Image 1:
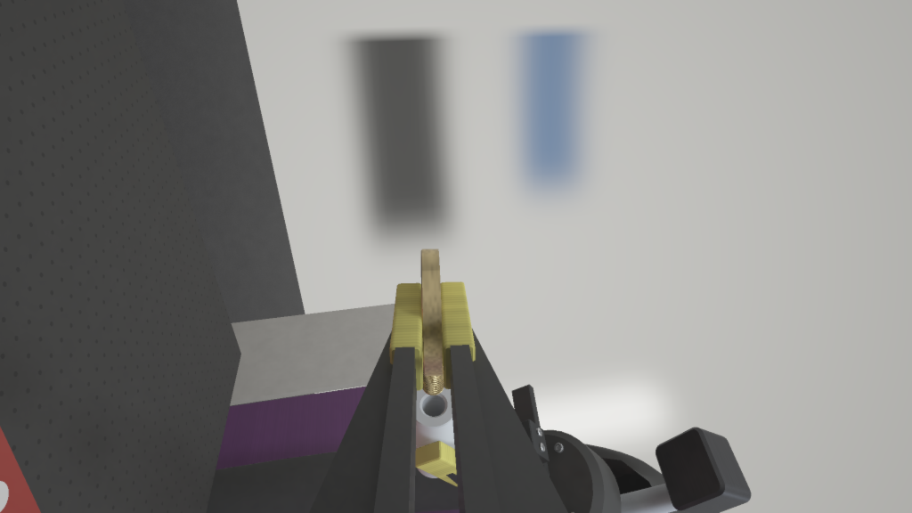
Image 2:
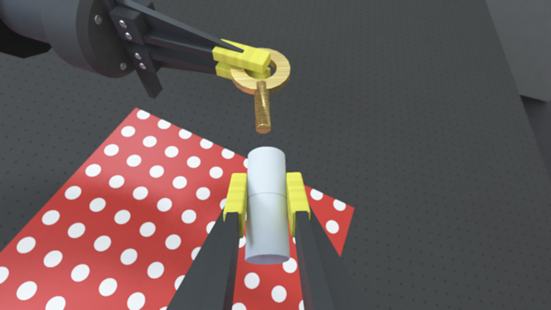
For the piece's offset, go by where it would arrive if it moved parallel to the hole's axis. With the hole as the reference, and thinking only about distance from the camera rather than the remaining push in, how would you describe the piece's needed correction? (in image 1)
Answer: Further from the camera
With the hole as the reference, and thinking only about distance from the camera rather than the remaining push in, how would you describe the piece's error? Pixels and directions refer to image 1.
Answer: Closer to the camera than the target
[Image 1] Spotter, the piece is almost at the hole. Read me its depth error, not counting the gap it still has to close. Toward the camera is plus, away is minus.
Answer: +1.4 mm
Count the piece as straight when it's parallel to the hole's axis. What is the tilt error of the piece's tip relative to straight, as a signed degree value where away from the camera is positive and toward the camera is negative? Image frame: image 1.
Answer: +2°
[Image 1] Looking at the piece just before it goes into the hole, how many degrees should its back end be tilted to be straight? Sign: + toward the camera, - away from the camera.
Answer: -2°
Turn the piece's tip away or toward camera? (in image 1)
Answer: toward
